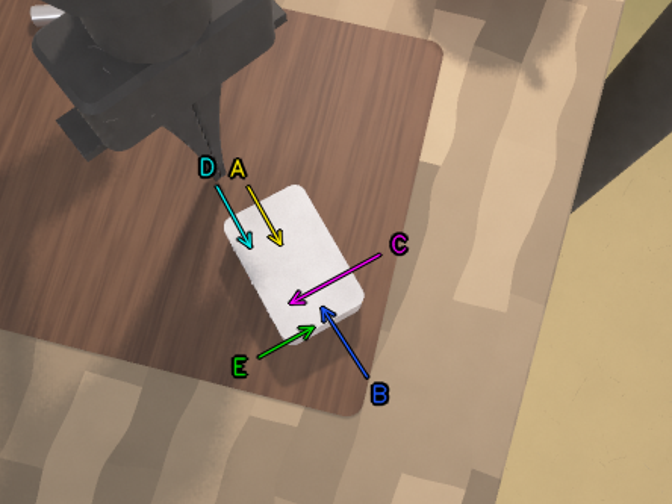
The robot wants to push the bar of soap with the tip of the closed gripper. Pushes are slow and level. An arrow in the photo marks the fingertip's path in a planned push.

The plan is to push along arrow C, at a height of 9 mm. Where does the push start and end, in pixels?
From (379, 254) to (290, 303)

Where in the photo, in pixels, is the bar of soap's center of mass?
(293, 265)

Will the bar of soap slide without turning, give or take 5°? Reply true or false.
false
